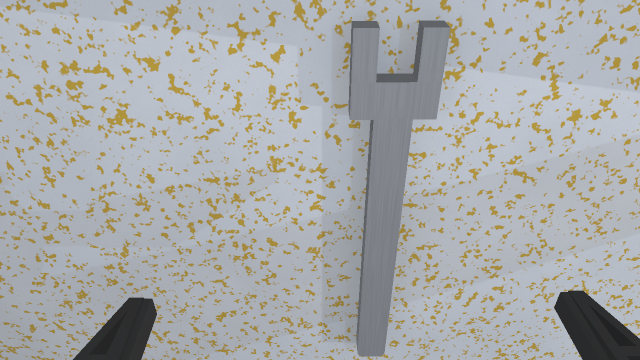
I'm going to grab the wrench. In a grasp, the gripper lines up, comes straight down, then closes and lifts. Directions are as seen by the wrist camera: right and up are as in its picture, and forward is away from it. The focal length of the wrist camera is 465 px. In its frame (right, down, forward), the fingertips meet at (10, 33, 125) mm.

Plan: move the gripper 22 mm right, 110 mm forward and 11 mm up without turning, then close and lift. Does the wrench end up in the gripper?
No

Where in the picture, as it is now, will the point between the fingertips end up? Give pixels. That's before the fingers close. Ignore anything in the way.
(383, 223)

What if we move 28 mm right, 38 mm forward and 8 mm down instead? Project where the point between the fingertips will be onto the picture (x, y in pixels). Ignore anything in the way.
(429, 296)

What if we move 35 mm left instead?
(226, 302)
